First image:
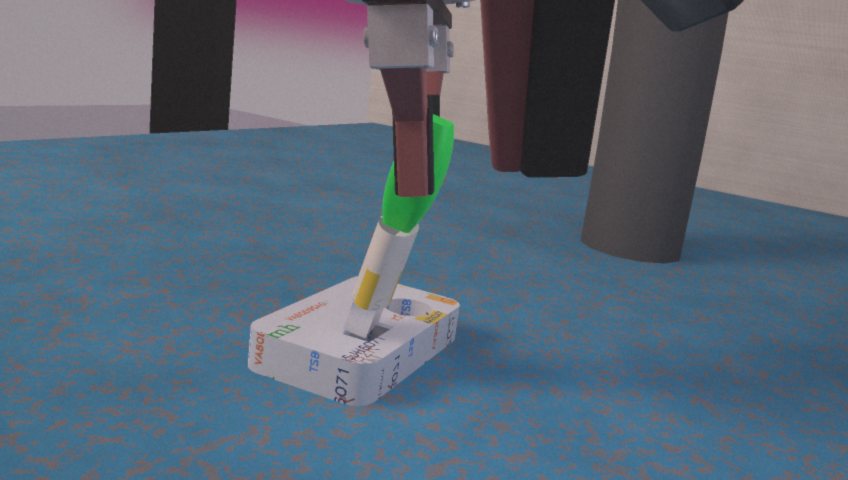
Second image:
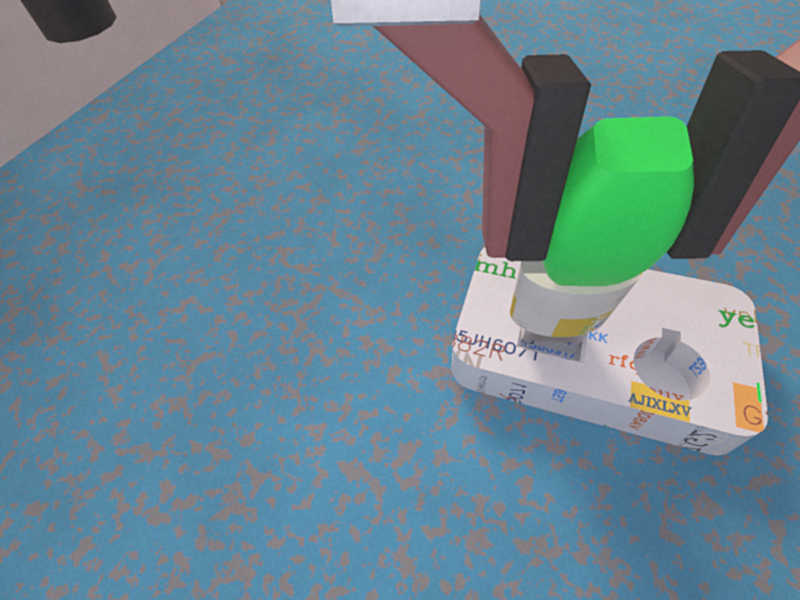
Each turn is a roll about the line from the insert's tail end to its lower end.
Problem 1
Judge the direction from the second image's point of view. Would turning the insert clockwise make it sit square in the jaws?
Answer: No

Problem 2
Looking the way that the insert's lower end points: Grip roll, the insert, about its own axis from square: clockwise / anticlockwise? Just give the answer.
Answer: Clockwise

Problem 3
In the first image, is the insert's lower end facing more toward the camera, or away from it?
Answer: Away
